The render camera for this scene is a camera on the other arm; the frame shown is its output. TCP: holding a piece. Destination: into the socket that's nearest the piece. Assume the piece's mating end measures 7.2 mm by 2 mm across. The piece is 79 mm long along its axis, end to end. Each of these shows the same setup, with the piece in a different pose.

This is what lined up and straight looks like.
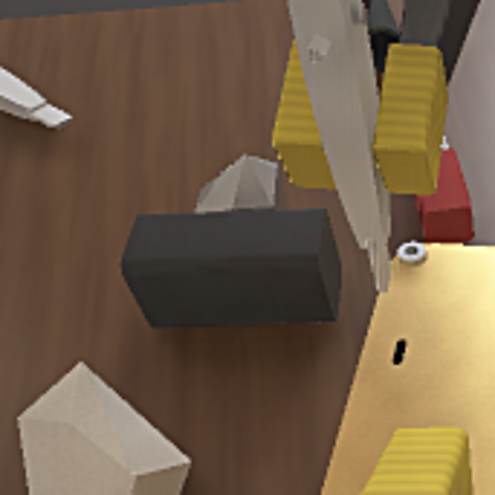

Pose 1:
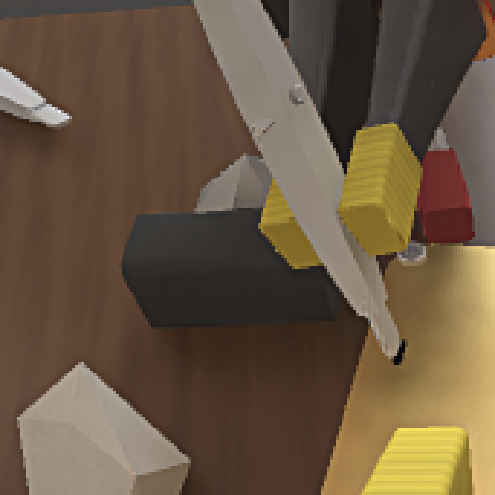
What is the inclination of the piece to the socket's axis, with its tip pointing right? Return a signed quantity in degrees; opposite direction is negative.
+12
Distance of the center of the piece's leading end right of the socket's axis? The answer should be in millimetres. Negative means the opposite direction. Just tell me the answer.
-0.9
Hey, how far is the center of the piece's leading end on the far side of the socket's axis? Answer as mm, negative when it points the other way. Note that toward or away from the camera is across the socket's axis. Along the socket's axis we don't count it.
-2.7

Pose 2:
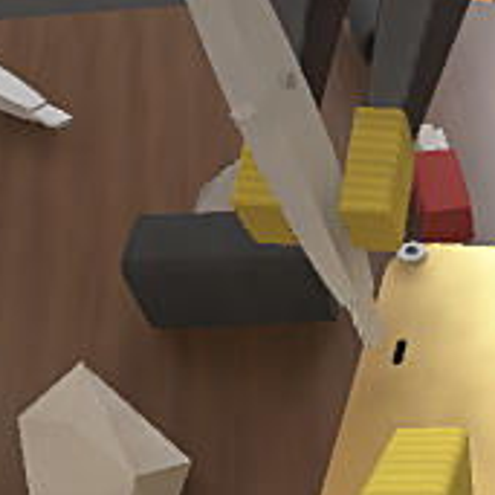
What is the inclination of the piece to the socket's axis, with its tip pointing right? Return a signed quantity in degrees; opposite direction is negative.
+9
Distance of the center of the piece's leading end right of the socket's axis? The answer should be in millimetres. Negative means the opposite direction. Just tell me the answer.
-4.0
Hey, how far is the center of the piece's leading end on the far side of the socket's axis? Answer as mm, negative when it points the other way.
-5.7

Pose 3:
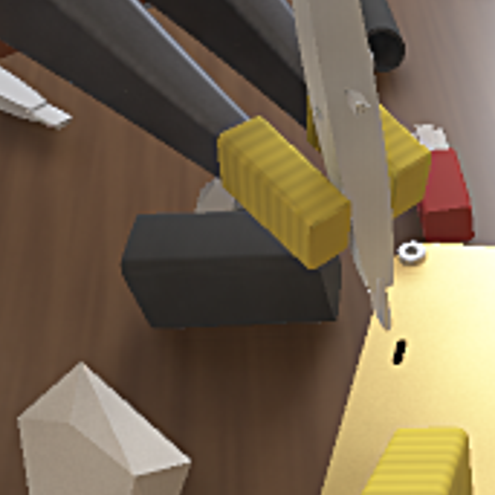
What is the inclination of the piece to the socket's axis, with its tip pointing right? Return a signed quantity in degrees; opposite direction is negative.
-2
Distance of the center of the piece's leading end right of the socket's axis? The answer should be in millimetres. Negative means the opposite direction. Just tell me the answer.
-1.9
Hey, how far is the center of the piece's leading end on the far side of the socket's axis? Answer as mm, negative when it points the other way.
-5.0

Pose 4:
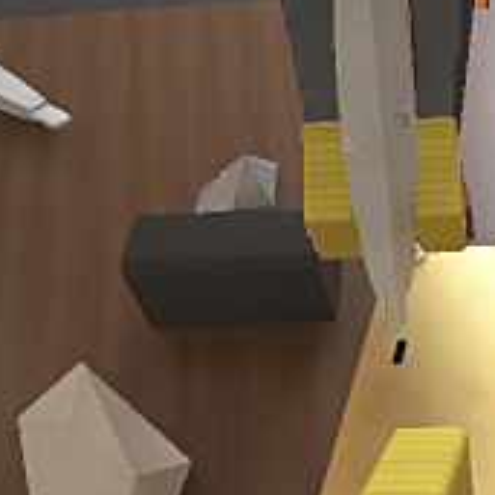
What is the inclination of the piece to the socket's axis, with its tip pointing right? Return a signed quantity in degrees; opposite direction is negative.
-4
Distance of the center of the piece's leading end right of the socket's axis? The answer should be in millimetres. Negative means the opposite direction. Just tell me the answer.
+0.5
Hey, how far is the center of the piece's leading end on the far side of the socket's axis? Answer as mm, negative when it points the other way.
+1.6

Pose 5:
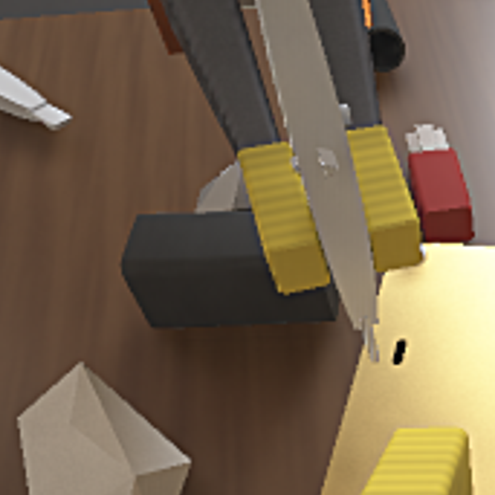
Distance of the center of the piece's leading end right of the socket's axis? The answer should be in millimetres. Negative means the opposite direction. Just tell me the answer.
-5.3
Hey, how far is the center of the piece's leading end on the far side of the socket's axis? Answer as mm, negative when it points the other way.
-9.2
